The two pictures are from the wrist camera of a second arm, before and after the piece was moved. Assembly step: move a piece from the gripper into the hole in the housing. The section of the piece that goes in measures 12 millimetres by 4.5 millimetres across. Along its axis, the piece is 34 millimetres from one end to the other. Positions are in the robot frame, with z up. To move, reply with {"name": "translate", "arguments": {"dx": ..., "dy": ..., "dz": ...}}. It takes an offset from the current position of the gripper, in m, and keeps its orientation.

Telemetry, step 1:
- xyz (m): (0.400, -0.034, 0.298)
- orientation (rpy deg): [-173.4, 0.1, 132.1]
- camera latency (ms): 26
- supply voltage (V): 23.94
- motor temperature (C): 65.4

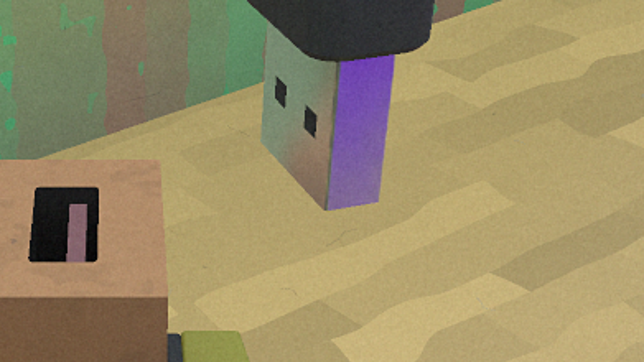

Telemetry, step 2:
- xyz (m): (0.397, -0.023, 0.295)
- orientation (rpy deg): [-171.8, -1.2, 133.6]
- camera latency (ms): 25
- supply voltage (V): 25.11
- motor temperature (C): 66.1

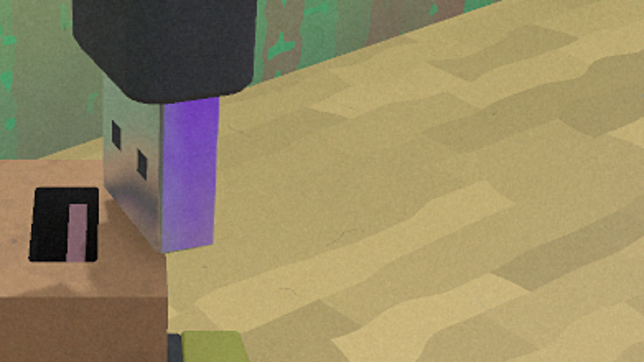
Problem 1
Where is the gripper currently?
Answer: (0.397, -0.023, 0.295)
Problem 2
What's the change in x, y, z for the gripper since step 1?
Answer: (-0.003, 0.011, -0.003)
